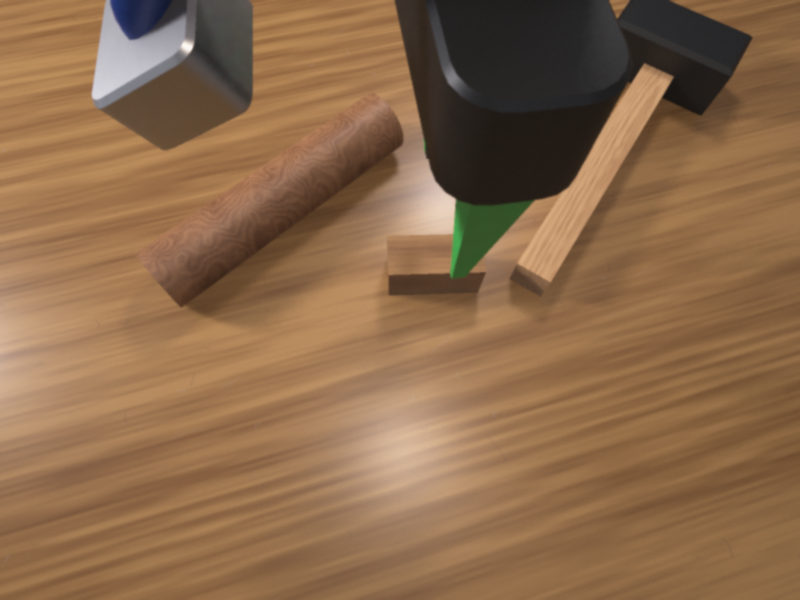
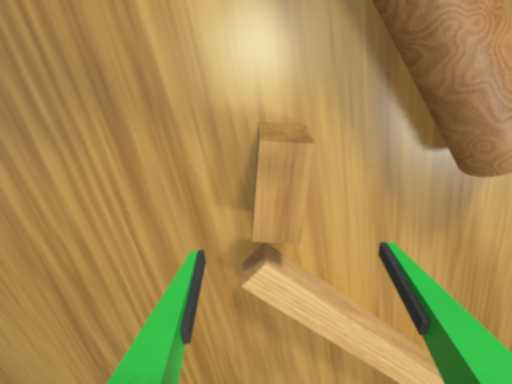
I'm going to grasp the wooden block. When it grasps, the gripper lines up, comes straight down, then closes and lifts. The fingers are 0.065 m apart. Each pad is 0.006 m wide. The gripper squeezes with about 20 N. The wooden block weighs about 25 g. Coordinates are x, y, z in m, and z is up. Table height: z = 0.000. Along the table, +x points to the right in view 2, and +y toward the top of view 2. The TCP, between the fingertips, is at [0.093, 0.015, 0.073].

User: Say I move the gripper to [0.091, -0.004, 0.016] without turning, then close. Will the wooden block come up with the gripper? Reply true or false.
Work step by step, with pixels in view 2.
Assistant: Open fingertips: [217, 217] and [335, 212]
Their height above the table: 0.016 m
Way in: clear.
The fingers overlap it by 0.014 m from their tips.
Width at the pads: 0.025 m
Once gripped, the pads press on it about 5° from head-on.
Weight: about 25 g
Center of mass: [279, 183], 0.019 m horizontally from the middle of where it's gripped
The pads can hold that.
Answer: true
